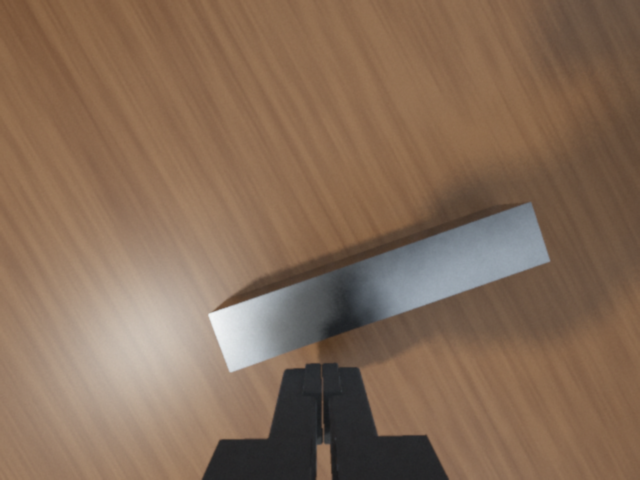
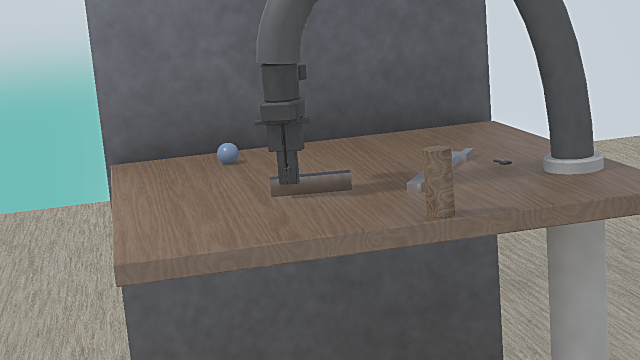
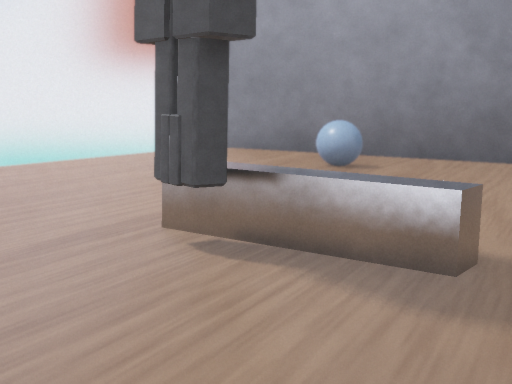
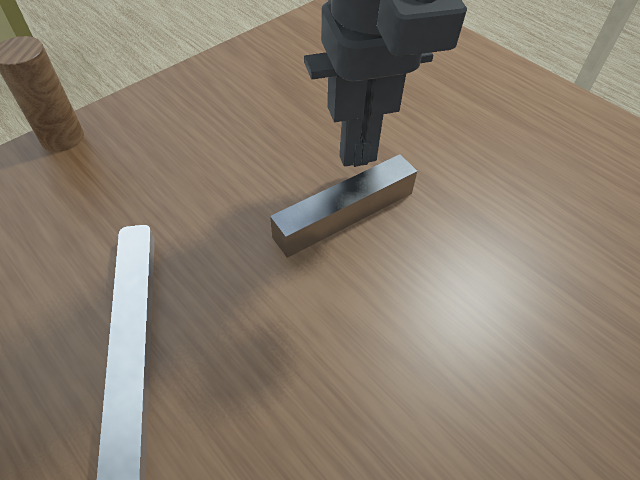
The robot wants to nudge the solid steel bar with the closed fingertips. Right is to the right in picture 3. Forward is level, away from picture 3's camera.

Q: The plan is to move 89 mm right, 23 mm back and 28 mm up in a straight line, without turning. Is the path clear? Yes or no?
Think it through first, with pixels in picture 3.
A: Path of the gripper's tip: (189, 182) to (457, 113)
Height above the table: 23 mm to 51 mm
Nothing is in the way.
Answer: Yes
